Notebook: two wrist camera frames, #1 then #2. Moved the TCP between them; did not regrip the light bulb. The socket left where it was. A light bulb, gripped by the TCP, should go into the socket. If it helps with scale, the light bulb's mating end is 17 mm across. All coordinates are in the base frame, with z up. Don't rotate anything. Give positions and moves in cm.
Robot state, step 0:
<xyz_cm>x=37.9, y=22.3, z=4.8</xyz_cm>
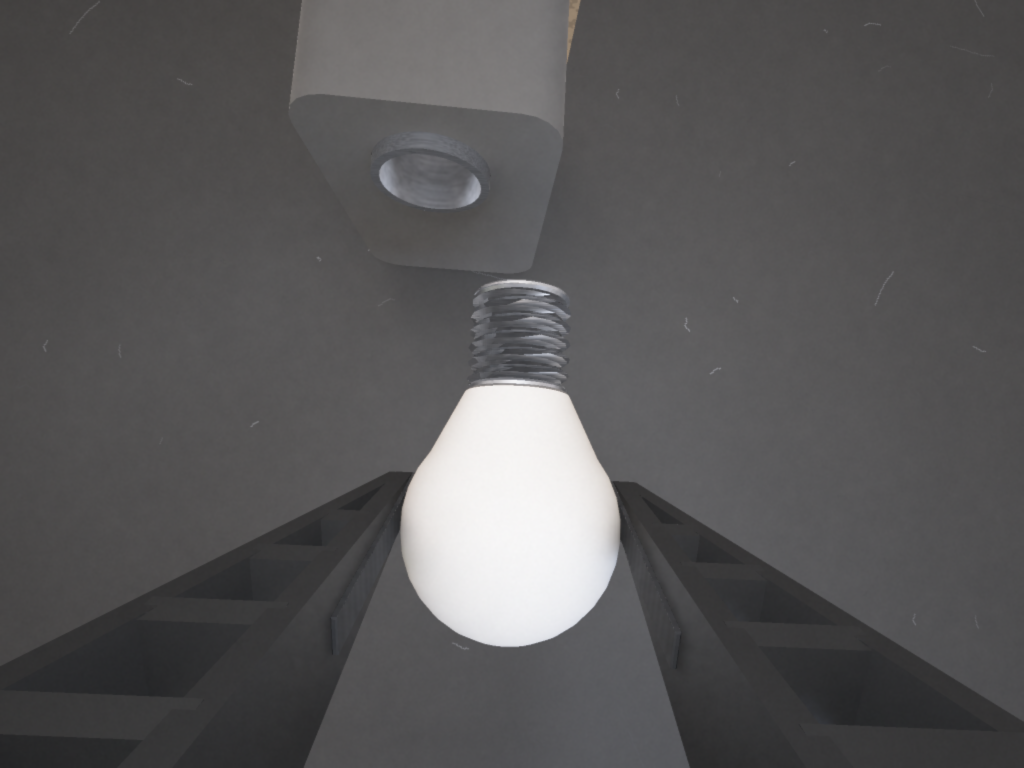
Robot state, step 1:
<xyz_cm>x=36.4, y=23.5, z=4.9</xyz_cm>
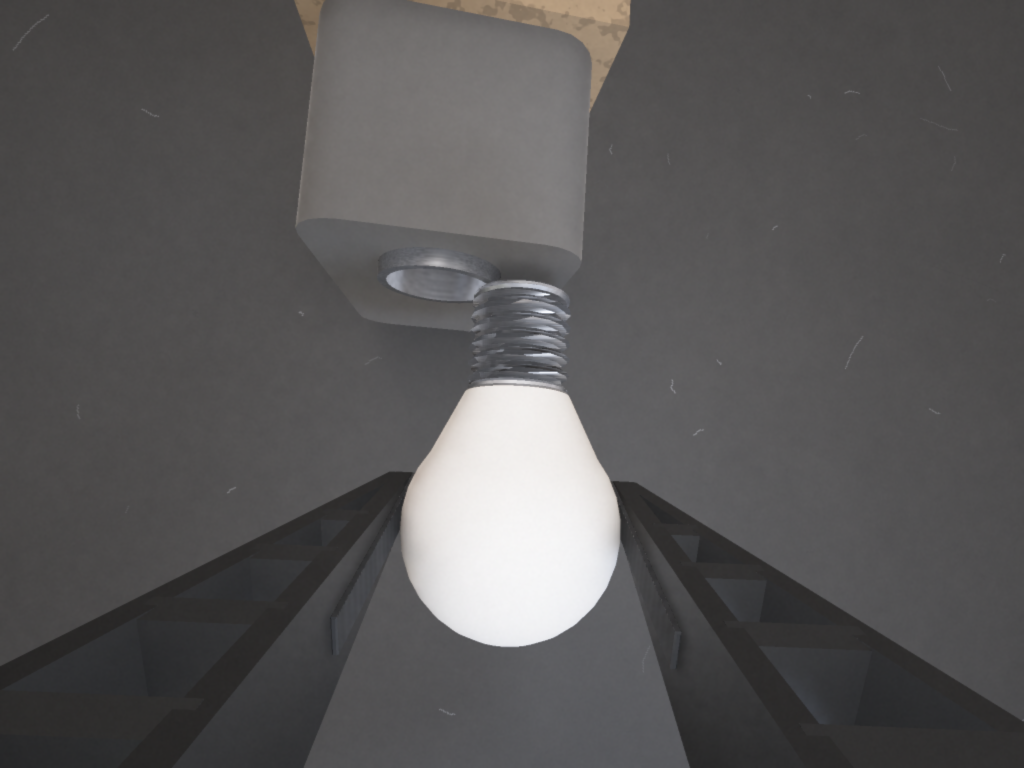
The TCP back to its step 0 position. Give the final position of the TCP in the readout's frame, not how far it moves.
x=37.9, y=22.3, z=4.8
